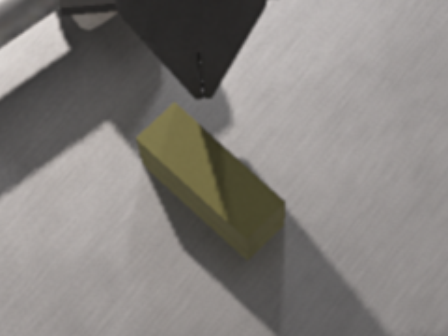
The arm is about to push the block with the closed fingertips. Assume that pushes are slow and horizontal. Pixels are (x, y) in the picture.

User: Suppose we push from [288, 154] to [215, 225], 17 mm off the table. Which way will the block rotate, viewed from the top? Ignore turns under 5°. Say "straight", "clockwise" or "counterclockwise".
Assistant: clockwise
